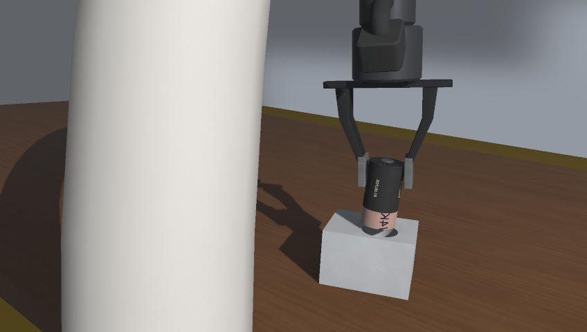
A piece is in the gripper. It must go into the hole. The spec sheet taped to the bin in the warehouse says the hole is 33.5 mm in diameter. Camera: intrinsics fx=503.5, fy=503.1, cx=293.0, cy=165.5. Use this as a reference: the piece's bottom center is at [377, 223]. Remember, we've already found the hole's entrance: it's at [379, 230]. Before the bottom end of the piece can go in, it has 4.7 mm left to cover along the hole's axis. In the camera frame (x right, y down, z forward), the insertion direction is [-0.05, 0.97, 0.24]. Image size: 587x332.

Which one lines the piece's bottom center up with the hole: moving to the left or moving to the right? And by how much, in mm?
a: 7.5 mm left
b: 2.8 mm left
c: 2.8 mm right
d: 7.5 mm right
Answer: c
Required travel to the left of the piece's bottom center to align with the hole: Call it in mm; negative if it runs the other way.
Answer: -2.8
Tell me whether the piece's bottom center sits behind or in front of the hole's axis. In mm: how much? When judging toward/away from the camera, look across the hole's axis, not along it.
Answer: Can't tell exactly from this view: somewhere between 3.0 mm behind and 15.0 mm behind. A closer look or another angle would help.
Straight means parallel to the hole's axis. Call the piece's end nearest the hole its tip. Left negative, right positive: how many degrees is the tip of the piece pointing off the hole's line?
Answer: -3°
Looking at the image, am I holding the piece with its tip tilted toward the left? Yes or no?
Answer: Yes
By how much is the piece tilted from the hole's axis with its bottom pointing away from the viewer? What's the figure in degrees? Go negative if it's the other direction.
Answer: 1
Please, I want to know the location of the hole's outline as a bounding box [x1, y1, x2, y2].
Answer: [361, 224, 397, 237]
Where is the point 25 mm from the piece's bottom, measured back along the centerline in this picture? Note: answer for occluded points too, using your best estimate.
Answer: [381, 198]
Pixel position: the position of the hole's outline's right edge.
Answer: [397, 232]
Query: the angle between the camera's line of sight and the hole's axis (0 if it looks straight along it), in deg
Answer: 70
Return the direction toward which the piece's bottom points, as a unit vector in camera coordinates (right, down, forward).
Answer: [-0.11, 0.96, 0.26]
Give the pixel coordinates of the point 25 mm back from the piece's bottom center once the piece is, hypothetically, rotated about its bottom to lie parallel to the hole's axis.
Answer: [379, 198]
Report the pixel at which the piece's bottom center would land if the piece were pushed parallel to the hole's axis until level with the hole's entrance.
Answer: [377, 227]
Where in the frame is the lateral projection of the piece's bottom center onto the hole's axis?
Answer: [380, 225]
